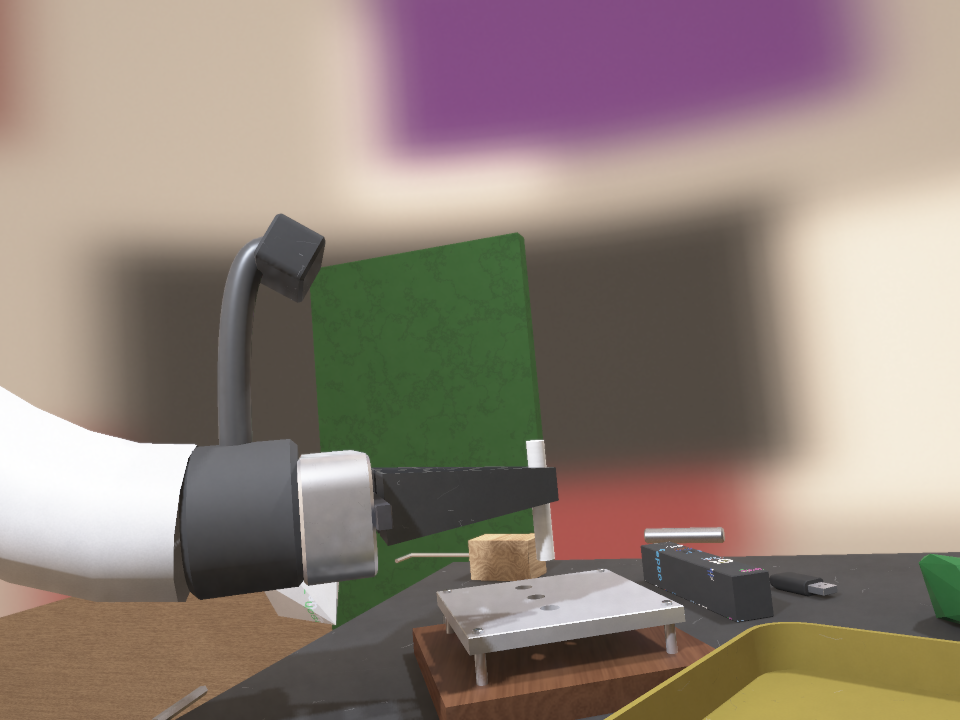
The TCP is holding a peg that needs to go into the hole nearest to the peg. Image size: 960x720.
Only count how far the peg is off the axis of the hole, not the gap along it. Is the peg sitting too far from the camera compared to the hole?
No
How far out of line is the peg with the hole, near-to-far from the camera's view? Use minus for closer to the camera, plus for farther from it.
-4.1 mm
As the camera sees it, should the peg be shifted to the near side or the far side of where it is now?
the far side
